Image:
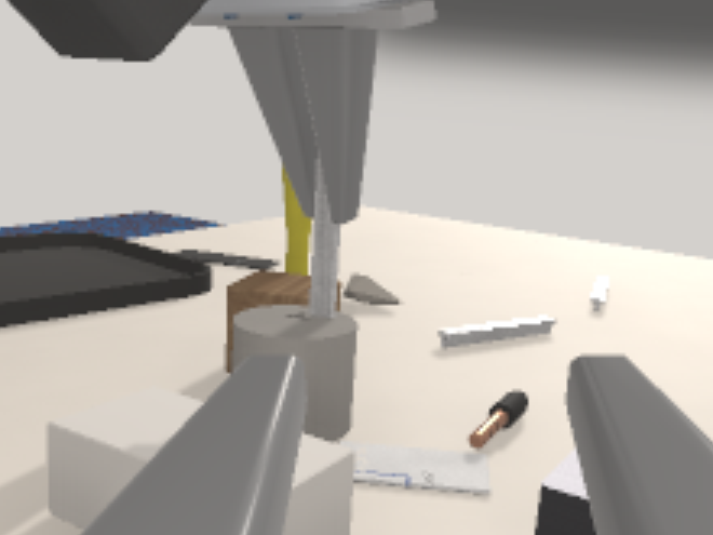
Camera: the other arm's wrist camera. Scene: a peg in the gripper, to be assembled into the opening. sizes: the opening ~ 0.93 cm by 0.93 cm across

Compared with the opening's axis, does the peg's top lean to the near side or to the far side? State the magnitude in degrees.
Unclear from this view: somewhere between 12.0° to the near side and 18.0° to the far side. A closer look or another angle would help.
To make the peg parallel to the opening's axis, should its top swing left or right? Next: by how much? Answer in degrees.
0.0°
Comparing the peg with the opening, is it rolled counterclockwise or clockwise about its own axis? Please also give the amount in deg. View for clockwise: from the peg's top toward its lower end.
Unclear from this view: somewhere between 25.0° clockwise and 42.0° counterclockwise. A closer look or another angle would help.
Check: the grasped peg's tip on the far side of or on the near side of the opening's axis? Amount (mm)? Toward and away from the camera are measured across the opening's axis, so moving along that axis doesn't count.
Unclear from this view: somewhere between 7 mm to the near side and 13 mm to the far side. I'd look again from closer, or from another side.
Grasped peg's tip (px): (324, 316)
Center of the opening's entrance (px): (300, 316)
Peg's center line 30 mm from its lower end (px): (329, 241)
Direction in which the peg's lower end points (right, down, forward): [-0.08, 0.96, 0.25]
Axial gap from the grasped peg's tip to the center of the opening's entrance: 0 mm
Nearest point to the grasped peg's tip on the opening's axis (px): (300, 316)
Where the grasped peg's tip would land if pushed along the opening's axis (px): (324, 316)
